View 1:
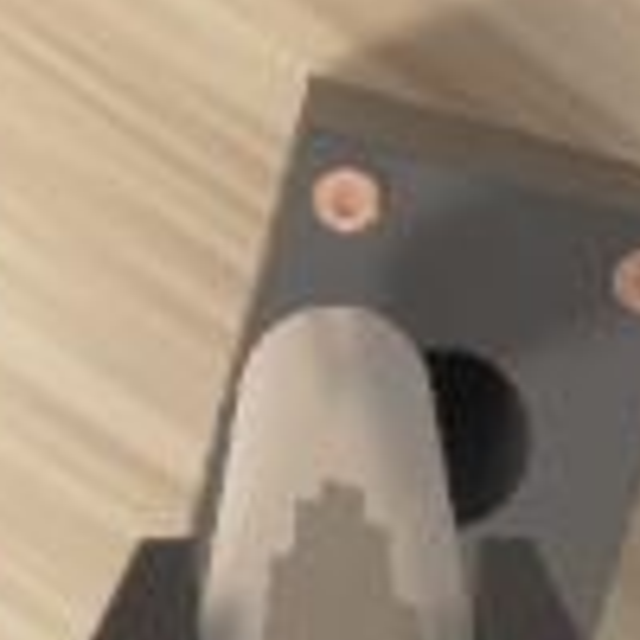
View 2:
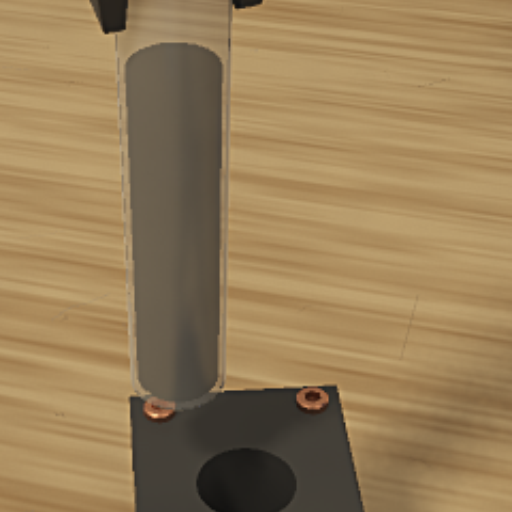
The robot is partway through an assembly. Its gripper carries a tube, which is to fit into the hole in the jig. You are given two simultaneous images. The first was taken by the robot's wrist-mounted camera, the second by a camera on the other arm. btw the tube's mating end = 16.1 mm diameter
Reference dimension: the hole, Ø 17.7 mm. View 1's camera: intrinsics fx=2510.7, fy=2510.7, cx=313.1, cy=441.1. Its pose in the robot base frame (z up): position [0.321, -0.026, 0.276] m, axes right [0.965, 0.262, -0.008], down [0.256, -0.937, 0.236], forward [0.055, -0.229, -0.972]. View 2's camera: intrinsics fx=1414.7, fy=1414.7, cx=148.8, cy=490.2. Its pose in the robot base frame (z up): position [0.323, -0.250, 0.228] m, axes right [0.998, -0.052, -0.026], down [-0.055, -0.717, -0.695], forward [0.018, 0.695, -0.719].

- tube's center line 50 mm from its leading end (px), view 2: (174, 121)
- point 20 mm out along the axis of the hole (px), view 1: (446, 495)
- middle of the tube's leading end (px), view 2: (178, 381)
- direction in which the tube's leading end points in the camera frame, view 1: [0.01, -0.24, 0.97]
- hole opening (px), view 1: (437, 440)
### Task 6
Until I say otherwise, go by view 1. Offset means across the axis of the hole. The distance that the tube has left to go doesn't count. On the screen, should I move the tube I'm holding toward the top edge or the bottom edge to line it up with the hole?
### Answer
bottom
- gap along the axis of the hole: 0.0198 m
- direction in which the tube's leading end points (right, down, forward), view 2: [0.03, 0.69, 0.72]
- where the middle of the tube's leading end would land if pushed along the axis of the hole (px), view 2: (179, 463)
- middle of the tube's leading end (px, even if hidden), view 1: (335, 396)
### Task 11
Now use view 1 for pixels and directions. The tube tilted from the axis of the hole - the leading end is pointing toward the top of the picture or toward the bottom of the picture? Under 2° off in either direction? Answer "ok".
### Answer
ok
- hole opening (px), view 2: (246, 483)
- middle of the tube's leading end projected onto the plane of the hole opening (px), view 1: (334, 350)
